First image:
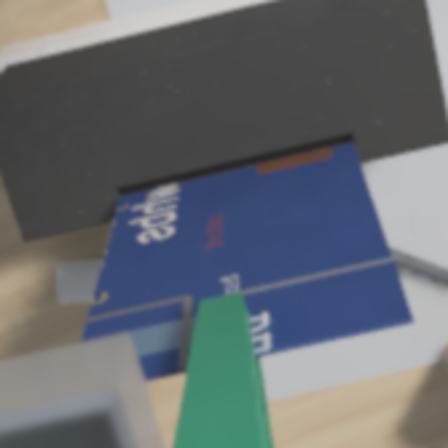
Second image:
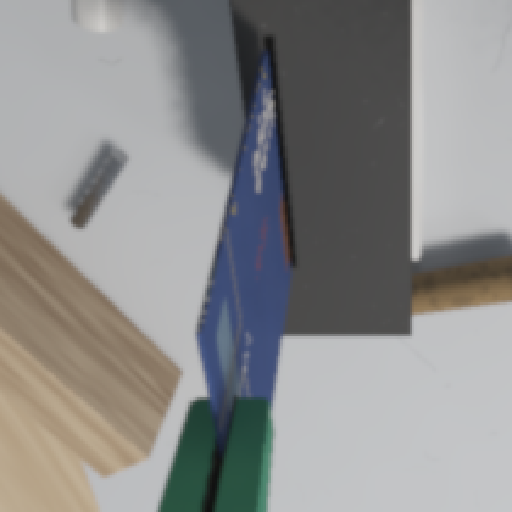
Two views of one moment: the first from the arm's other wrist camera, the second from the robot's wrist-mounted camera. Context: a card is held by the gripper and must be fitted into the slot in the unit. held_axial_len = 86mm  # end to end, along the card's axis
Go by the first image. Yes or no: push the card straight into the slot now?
Yes. It's lined up and straight, so push it straight in.
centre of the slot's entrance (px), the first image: (234, 166)
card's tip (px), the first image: (236, 172)
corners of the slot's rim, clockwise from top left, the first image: (118, 189), (349, 135), (351, 143), (121, 197)
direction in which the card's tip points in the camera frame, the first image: [0.00, -0.35, 0.94]
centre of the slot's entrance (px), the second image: (280, 161)
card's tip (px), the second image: (278, 172)
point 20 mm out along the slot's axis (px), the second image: (271, 213)
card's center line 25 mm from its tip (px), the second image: (266, 239)
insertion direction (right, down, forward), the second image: [0.00, -0.72, 0.70]
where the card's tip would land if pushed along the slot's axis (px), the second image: (279, 162)
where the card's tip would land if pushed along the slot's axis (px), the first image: (235, 166)
